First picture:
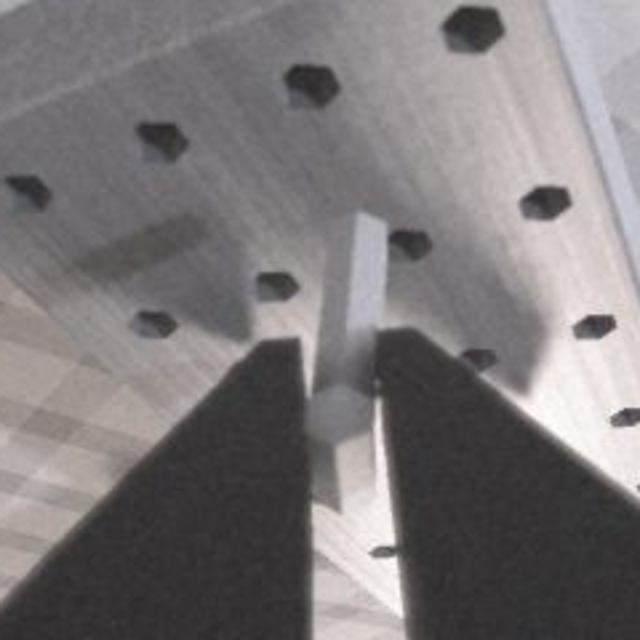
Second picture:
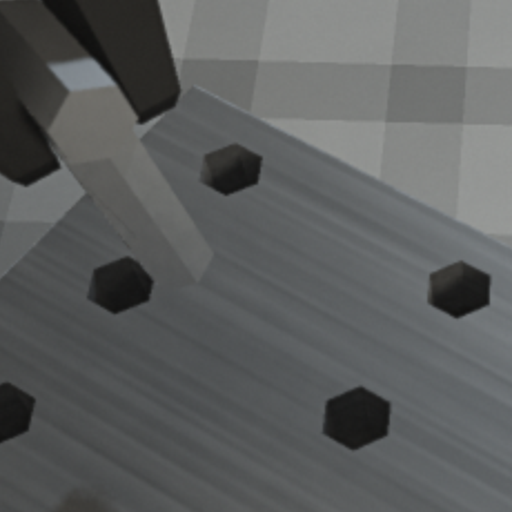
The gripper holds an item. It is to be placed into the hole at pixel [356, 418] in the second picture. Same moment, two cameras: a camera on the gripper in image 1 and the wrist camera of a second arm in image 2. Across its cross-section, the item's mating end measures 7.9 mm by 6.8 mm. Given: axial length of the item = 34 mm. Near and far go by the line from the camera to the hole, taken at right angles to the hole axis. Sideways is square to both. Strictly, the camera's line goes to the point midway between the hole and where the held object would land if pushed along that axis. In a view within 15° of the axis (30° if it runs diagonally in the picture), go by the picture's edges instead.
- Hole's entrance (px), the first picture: (405, 246)
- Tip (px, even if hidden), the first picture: (359, 230)
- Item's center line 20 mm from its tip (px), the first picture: (347, 359)
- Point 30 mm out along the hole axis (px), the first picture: (428, 425)
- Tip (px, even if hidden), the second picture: (181, 264)
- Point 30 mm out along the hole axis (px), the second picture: (315, 256)
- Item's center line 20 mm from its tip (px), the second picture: (93, 139)
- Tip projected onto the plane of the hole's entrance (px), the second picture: (209, 332)
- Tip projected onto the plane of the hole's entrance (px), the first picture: (351, 154)

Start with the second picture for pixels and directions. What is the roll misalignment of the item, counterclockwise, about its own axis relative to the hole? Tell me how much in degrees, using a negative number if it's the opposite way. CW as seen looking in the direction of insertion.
-19.4

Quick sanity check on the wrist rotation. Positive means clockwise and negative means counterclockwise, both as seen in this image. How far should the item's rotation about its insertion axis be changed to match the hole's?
-19.4°

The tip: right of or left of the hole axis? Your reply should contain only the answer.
Left

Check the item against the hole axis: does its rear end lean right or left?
Left

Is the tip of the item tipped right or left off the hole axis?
Right

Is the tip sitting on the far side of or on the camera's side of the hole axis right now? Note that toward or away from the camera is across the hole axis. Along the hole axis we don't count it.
Far side

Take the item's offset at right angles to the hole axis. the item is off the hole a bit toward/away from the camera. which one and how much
away, 17.4 mm

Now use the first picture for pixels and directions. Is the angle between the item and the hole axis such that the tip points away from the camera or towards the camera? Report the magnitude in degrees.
5.1 degrees away
